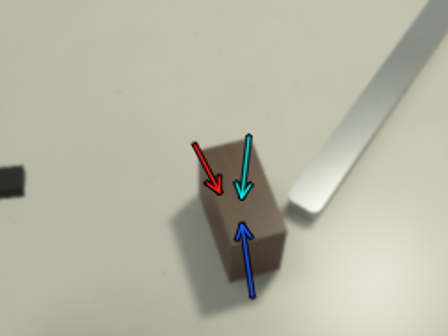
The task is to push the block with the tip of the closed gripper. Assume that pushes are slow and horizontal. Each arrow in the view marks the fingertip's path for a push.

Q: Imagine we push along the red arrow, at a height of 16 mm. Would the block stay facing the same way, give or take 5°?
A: Yes.
